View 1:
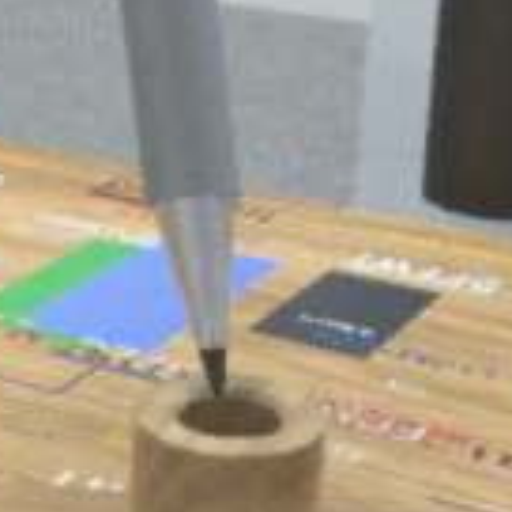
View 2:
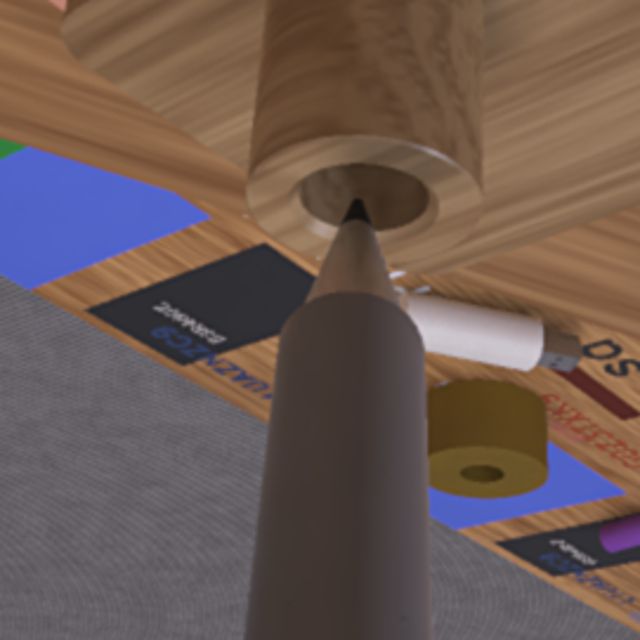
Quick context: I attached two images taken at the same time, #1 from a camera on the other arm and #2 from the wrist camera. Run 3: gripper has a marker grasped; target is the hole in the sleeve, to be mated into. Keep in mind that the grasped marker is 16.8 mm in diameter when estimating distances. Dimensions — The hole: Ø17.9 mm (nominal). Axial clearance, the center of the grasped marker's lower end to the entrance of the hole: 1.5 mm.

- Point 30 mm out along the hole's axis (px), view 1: (240, 242)
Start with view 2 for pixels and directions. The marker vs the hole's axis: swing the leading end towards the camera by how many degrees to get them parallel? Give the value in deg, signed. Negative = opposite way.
+27
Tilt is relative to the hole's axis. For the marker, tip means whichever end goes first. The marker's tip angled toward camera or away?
away
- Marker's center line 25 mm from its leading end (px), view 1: (200, 250)
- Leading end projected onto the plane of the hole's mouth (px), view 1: (218, 405)
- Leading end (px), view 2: (357, 203)
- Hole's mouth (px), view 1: (229, 411)
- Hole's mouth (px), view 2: (363, 205)
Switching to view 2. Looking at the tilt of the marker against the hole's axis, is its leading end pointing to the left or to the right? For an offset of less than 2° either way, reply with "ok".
ok
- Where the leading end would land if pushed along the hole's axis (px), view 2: (358, 194)
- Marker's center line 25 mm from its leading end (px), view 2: (352, 311)
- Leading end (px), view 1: (218, 397)
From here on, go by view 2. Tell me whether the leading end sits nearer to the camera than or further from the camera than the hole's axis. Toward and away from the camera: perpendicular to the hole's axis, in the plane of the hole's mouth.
Nearer
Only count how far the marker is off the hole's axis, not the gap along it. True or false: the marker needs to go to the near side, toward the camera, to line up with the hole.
False
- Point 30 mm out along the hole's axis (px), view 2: (352, 410)
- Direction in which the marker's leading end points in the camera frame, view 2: [0.07, -0.44, 0.90]
